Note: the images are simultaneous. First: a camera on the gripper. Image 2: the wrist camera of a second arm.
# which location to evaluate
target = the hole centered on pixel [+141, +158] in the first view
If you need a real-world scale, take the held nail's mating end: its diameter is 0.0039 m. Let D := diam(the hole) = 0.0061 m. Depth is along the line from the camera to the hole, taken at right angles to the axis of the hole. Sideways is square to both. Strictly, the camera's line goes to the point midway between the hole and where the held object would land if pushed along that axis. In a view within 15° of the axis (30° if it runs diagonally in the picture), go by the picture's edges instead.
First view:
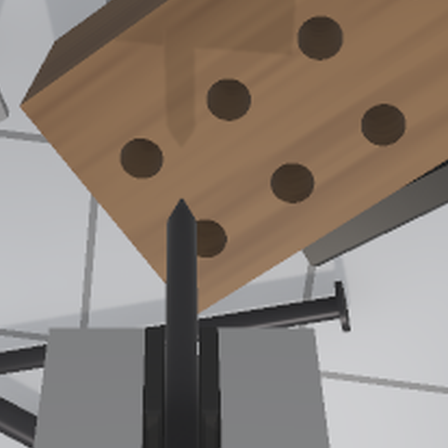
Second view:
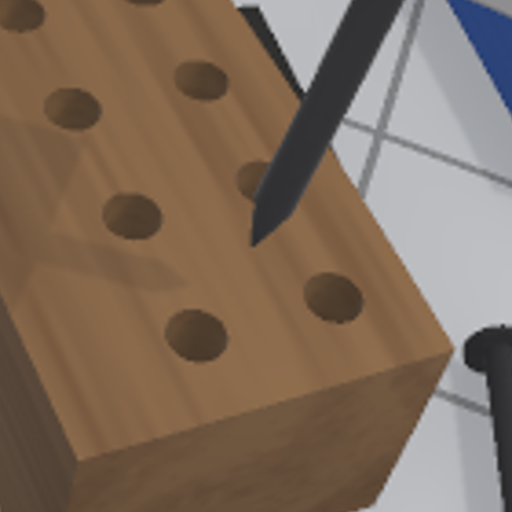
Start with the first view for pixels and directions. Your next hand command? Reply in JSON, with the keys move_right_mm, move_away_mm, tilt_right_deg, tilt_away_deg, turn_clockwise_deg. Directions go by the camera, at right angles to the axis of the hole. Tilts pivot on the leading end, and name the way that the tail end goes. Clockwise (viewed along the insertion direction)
{"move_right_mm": -6.7, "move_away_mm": -1.3, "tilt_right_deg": -6, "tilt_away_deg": -7, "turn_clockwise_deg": 0}

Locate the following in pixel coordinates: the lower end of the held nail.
(181, 199)

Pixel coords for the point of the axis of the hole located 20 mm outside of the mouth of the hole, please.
(124, 219)

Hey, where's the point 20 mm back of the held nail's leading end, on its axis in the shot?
(181, 286)

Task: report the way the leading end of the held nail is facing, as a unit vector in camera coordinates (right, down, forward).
[0.00, -0.54, 0.84]

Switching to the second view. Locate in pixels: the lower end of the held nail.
(252, 244)

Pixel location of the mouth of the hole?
(196, 335)

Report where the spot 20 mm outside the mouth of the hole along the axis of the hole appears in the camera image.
(237, 194)

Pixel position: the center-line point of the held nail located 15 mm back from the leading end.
(311, 131)

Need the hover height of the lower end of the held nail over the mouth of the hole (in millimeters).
7.3

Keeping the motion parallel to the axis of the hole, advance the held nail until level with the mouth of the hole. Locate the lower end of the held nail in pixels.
(237, 293)

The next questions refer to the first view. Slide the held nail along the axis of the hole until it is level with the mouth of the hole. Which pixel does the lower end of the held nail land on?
(186, 178)

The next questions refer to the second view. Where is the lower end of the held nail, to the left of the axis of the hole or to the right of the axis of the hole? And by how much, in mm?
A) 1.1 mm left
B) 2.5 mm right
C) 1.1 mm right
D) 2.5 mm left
B
